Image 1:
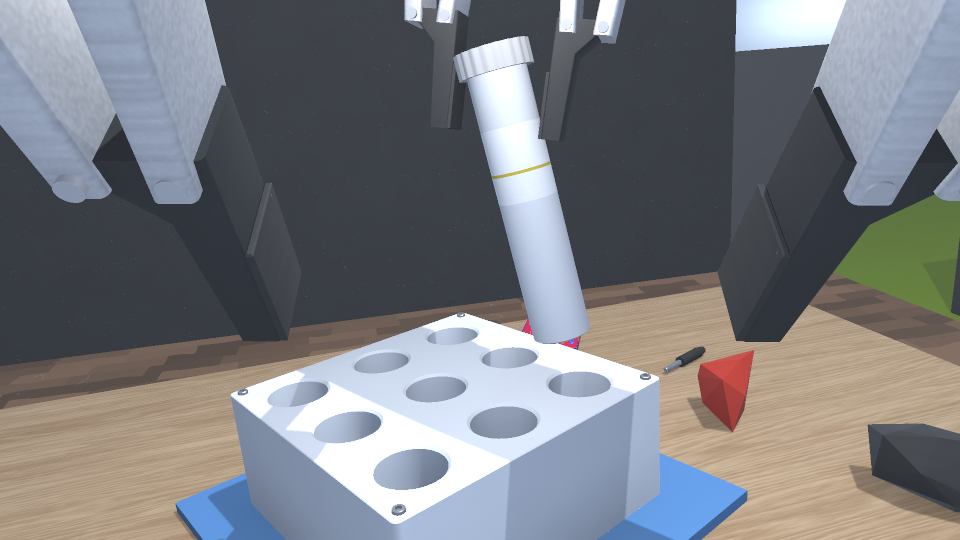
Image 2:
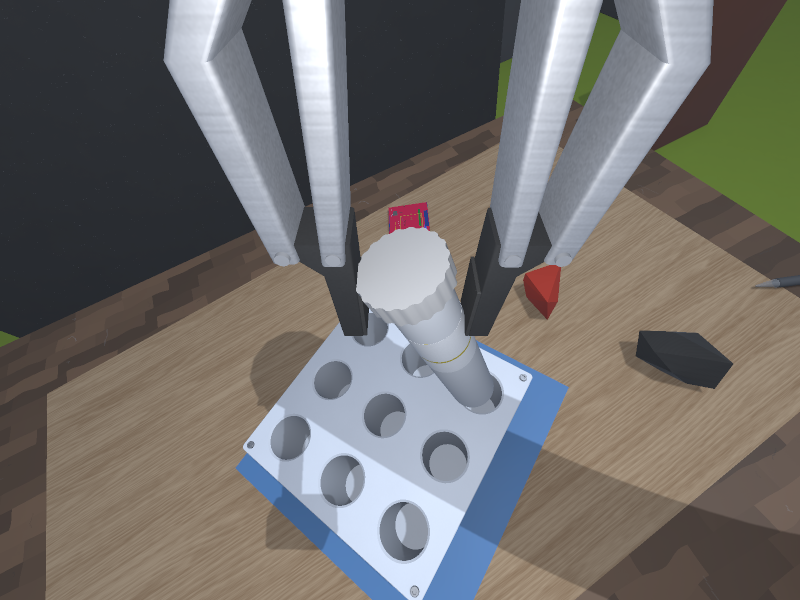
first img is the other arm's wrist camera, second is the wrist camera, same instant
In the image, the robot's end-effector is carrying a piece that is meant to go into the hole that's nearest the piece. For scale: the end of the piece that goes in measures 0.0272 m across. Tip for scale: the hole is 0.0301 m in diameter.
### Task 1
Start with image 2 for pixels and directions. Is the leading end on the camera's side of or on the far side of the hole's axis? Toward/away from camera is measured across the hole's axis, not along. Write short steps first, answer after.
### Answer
Image 2: leading end at [472, 386], hole at [480, 390]
Image 1: leading end at [562, 334], hole at [579, 381]
Let g be the gap along the axis, d the offset away from image 2's camera, and s the offset to the right in image 2
s ≈ -5.4 mm
In image 2 it looks 1.7 mm out along the axis: 0.27 g + 0.96 d + 0.04 s = 1.7
In image 1 it looks 22.5 mm out along the axis: 0.9 g + 0.4 d - 0.16 s = 22.5
Solving: g = 26.5 mm, d = -5.4 mm
=> Camera's side
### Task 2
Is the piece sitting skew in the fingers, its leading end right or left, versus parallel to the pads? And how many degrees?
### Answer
Right, 20°
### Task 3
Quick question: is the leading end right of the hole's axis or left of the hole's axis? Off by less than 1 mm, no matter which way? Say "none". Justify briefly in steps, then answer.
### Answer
Leading end at [472, 386], hole at [480, 390]
Gap along the axis ≈ 26.4 mm
Pushed straight in, it lands at [471, 397]
Its miss has a component of 7.9 px left
Scale that way ≈ 1.45 px/mm
Offset = 7.9 / 1.45 = 5.4 mm
=> Left
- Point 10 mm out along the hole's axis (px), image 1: [578, 363]
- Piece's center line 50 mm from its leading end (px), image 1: [537, 233]
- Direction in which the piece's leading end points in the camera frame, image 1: [0.26, 0.95, 0.19]
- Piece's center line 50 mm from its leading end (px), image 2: [455, 358]
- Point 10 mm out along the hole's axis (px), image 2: [480, 386]
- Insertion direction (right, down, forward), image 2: [0.16, 0.50, 0.85]
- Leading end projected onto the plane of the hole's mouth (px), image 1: [564, 385]
